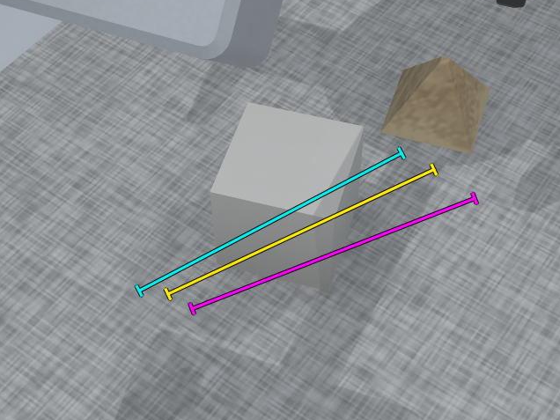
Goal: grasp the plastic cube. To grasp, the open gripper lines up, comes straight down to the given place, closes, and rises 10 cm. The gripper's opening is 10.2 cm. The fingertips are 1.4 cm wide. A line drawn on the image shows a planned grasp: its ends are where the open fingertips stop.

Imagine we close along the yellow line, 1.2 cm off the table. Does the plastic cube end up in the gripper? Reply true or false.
false
